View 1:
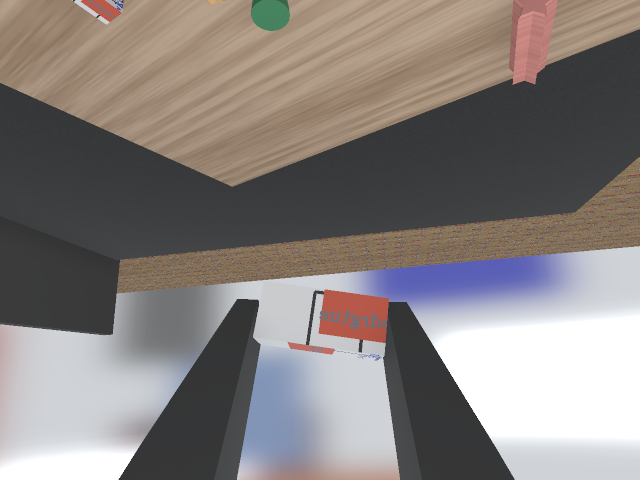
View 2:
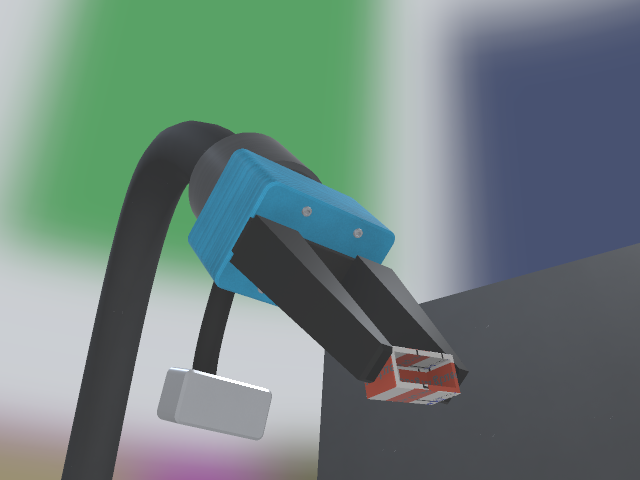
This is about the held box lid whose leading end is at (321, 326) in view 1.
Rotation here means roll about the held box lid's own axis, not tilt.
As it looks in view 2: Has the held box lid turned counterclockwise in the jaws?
yes
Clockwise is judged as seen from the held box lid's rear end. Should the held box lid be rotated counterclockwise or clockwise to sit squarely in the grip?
counterclockwise
